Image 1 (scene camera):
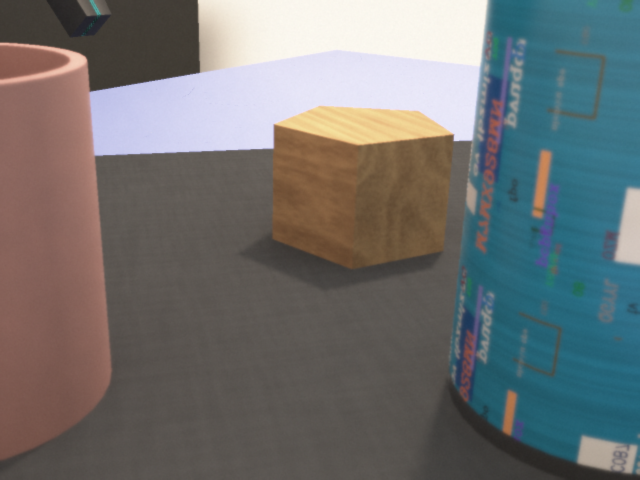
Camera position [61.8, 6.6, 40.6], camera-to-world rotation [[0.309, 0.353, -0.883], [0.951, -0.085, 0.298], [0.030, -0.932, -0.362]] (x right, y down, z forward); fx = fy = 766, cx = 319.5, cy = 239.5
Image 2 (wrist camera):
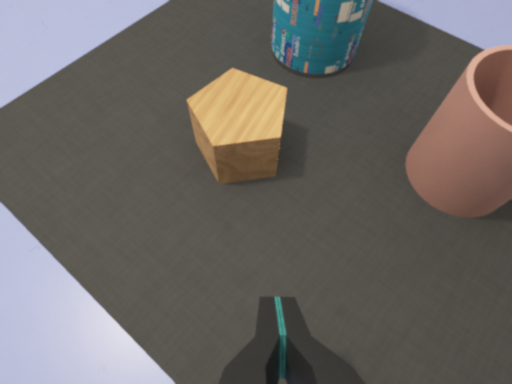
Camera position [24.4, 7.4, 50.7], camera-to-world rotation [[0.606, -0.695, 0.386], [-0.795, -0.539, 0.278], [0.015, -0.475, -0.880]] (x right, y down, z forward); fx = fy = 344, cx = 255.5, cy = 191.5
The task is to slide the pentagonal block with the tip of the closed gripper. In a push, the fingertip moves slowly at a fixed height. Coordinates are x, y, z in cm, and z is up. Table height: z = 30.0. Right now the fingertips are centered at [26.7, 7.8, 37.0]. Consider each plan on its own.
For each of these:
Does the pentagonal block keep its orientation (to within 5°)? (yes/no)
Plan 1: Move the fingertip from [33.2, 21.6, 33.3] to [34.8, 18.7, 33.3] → yes
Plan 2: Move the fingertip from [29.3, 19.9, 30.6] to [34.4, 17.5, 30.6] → yes
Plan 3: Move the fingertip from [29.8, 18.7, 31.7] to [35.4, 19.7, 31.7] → no
